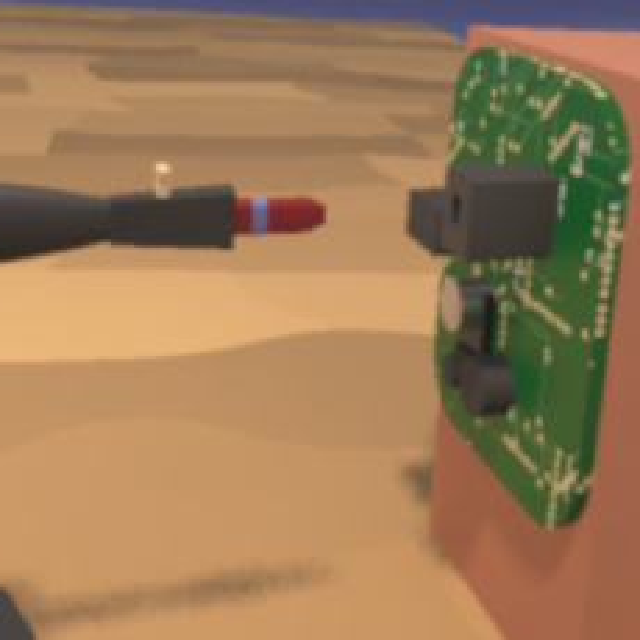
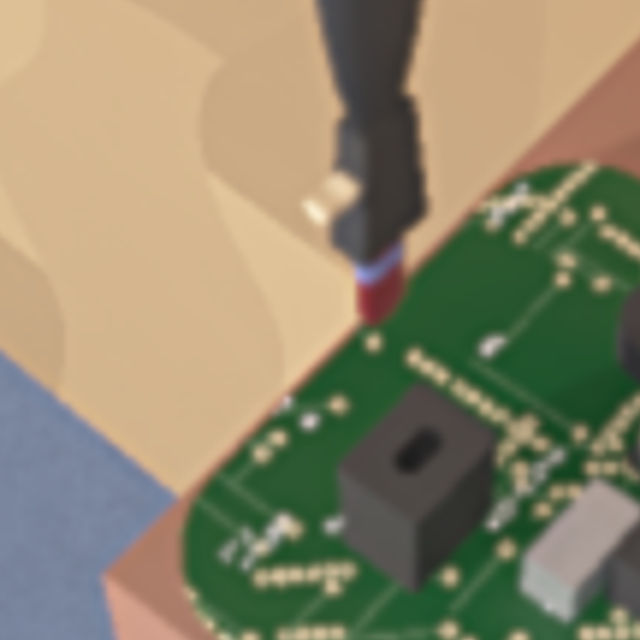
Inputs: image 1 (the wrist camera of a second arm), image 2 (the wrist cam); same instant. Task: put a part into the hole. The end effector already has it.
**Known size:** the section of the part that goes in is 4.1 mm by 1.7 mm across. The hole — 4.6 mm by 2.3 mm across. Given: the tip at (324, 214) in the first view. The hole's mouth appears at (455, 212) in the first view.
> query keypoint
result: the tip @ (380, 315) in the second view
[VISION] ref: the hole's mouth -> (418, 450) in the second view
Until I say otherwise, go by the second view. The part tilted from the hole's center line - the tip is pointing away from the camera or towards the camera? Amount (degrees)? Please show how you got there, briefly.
If it were straight, the part would be seen about 34° from end-on
It's seen about 34° from end-on
Its back end leans 34 - 34 = 0°
Final answer: 0°
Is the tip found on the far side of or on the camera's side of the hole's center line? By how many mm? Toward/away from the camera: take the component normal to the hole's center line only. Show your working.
The second view: tip at (380, 315), hole at (418, 450)
The first view: tip at (324, 214), hole at (455, 212)
Let g be the gap along the axis, d the offset away from the second view's camera, and s the offset to the right in the second view
s ≈ -2.7 mm
In the second view it looks 9.2 mm out along the axis: 0.51 g + 0.86 d + 0.01 s = 9.2
In the first view it looks 14.2 mm out along the axis: 0.92 g - 0.15 d + 0.36 s = 14.2
Solving: g = 16.6 mm, d = 0.9 mm
Final answer: Far side, 0.9 mm
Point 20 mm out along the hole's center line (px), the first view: (288, 217)
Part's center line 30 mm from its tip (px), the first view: (29, 222)
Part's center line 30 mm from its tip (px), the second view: (375, 28)
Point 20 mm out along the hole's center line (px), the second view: (420, 298)
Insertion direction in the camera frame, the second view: [0.03, 0.57, 0.82]
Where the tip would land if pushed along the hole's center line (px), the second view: (382, 440)
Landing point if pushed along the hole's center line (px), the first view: (465, 209)
